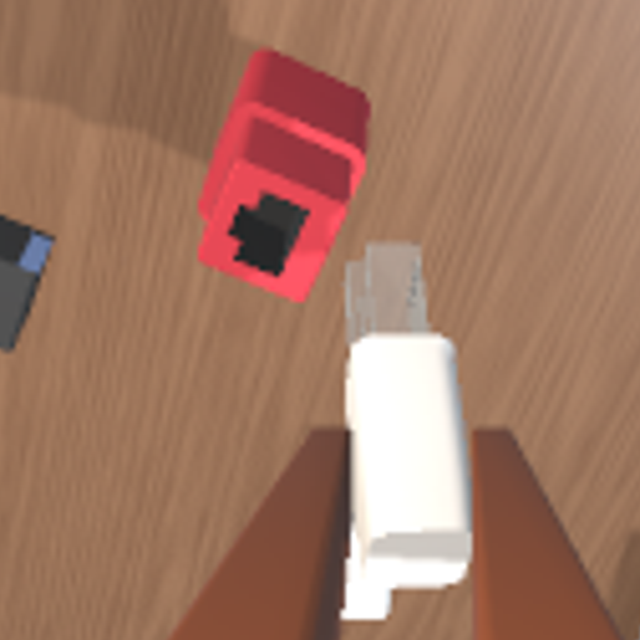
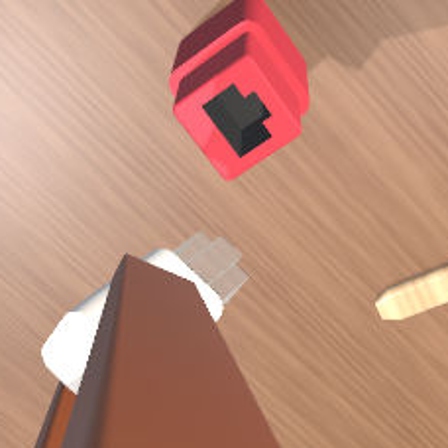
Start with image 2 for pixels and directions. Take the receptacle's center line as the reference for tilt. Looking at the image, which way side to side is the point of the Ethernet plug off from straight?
Right
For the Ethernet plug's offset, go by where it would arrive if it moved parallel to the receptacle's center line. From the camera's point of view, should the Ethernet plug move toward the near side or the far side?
Toward the near side.
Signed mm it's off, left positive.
1.5 mm
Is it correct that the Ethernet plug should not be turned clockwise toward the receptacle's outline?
No
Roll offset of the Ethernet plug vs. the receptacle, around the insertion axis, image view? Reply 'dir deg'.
ccw 19
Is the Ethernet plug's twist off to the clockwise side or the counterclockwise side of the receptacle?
counterclockwise
